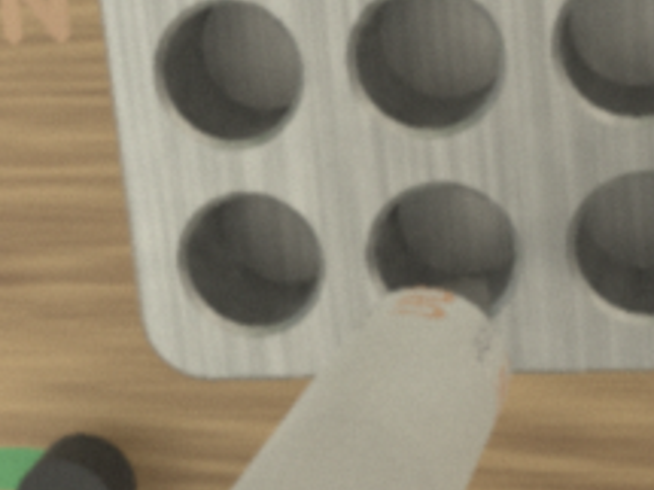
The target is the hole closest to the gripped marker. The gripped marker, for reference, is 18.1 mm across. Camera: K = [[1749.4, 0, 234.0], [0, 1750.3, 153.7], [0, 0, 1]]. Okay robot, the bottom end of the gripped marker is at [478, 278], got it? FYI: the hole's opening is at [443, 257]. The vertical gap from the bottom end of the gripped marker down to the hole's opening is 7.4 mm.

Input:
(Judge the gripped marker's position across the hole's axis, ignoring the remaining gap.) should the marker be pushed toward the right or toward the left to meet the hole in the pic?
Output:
toward the left
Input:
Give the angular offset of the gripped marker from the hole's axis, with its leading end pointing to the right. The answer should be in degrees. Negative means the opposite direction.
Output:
4
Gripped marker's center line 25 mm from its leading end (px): [440, 344]
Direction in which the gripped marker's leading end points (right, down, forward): [0.30, -0.23, 0.92]
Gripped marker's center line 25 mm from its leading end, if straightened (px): [454, 346]
